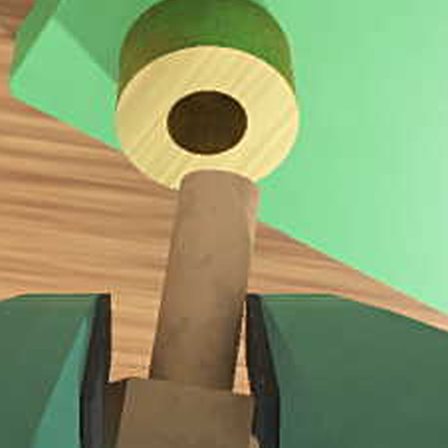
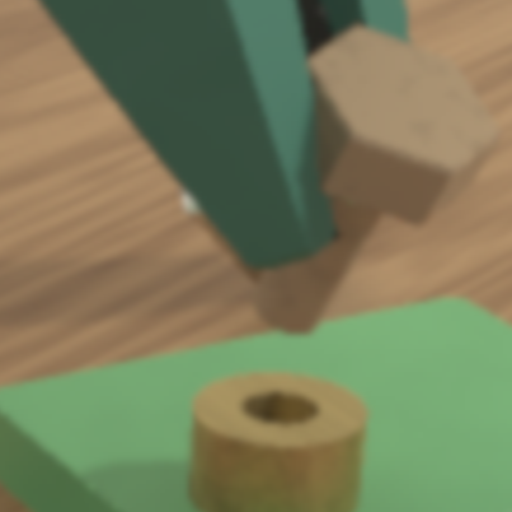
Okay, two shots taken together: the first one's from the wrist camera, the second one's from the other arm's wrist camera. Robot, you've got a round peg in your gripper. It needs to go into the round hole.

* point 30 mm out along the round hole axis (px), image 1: (213, 312)
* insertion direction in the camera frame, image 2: [-0.02, 0.84, 0.54]
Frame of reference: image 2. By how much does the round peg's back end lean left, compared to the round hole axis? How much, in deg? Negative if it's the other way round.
-20
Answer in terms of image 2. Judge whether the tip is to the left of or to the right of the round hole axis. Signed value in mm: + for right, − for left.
-0.2
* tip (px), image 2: (285, 309)
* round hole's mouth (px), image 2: (280, 408)
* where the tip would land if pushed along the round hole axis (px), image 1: (217, 118)
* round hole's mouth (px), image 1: (207, 123)
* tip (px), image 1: (220, 187)
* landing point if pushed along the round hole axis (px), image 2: (278, 403)
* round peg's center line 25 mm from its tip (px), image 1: (185, 414)
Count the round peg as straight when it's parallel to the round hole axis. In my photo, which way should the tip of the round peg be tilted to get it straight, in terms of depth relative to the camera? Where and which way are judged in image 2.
Toward the camera
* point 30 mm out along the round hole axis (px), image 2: (298, 168)
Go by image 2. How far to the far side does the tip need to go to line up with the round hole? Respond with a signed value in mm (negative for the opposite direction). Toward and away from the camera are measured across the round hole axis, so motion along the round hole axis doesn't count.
-1.4
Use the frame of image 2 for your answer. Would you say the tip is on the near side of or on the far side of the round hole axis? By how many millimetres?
far side, 1.4 mm
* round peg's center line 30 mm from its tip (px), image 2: (393, 116)
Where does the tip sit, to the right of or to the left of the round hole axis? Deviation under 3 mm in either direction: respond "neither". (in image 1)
neither
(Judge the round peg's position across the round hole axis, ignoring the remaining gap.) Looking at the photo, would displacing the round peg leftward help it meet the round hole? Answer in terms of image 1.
Yes
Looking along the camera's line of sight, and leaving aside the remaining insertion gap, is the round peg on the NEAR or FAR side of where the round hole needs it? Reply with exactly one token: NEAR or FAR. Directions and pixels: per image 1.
NEAR
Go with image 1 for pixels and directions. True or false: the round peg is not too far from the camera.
True
